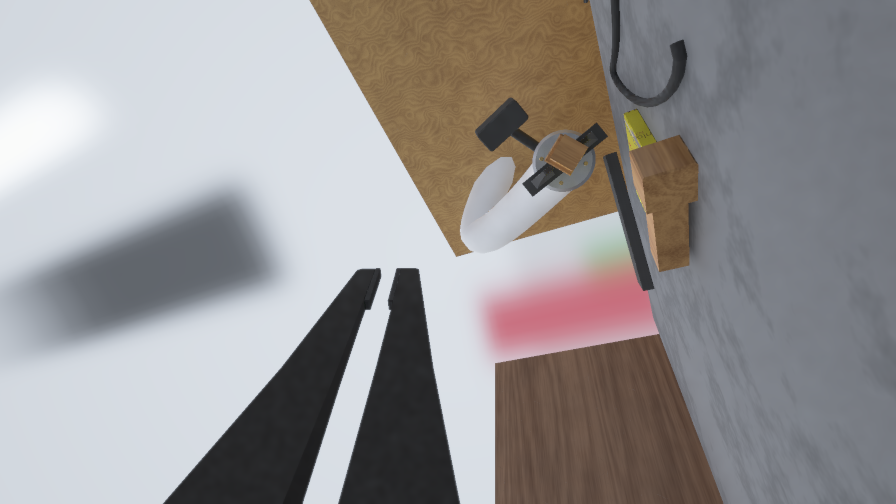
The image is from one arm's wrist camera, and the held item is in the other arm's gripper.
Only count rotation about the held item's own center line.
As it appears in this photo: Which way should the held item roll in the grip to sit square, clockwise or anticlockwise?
clockwise
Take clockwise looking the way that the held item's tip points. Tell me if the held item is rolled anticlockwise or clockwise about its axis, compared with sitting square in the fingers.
clockwise
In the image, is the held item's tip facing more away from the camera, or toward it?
toward
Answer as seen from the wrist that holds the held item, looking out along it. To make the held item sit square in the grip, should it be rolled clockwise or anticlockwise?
anticlockwise
